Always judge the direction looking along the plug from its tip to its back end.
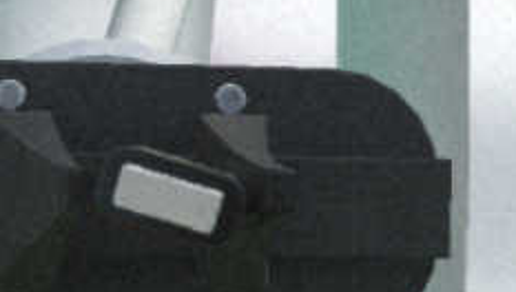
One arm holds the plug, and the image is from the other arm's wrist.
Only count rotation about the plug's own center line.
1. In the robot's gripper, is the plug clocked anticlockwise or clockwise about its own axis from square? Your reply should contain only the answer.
Clockwise
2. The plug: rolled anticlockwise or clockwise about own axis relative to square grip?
Clockwise
